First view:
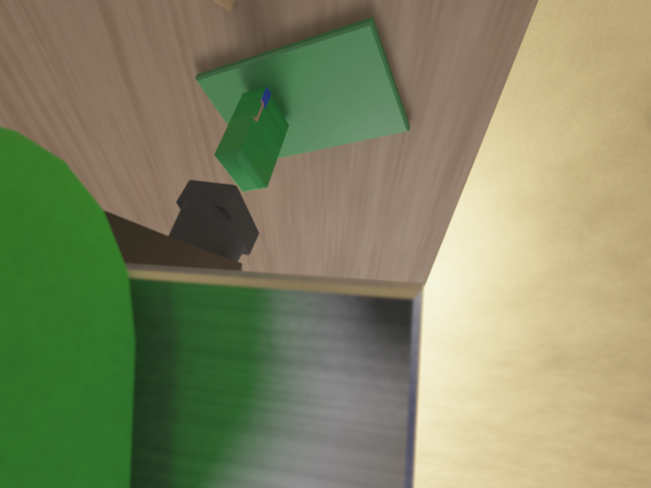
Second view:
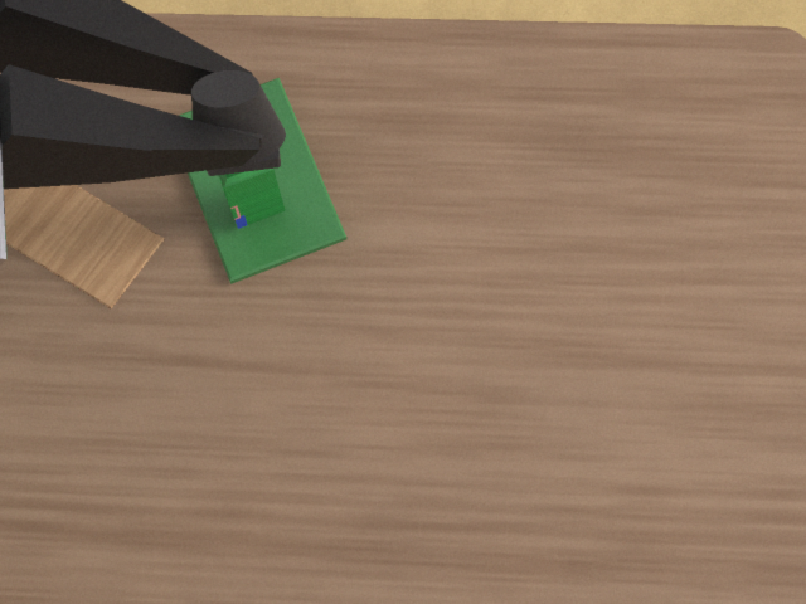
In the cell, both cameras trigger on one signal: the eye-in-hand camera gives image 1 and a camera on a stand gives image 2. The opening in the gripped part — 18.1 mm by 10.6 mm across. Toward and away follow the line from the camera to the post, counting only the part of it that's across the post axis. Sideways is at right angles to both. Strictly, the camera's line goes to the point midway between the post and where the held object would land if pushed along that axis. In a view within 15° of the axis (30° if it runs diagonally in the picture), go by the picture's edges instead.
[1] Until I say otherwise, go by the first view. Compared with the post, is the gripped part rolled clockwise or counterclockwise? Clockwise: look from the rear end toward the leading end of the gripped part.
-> Clockwise
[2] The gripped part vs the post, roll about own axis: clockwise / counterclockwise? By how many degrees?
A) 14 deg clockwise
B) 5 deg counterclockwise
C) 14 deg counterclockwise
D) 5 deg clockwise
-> A
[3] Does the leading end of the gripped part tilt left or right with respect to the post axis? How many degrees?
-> Right, 5 deg
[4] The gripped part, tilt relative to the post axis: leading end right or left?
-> Right
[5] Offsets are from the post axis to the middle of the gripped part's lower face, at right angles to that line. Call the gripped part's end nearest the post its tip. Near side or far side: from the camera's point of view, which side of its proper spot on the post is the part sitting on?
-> Far side
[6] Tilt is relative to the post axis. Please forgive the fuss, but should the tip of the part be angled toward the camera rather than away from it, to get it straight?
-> No
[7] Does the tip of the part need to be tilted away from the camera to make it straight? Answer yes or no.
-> yes
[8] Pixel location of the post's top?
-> (239, 175)
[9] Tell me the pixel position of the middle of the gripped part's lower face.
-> (226, 207)
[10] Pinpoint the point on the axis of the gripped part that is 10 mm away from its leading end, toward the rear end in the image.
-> (212, 233)
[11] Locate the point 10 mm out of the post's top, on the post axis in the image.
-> (230, 198)
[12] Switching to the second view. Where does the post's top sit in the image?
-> (243, 163)
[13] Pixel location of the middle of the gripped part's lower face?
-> (242, 148)
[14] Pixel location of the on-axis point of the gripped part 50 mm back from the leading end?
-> (225, 90)
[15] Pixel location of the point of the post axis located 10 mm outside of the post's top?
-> (238, 149)
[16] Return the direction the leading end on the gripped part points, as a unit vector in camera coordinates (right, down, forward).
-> [0.02, 0.28, 0.96]
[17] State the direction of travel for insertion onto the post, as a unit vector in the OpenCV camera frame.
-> [0.06, 0.38, 0.92]
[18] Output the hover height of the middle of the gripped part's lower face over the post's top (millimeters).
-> 12.8 mm
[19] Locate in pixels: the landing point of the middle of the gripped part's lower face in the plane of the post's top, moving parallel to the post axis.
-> (247, 165)
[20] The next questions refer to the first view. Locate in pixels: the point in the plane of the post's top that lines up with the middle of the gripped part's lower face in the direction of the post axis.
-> (237, 178)
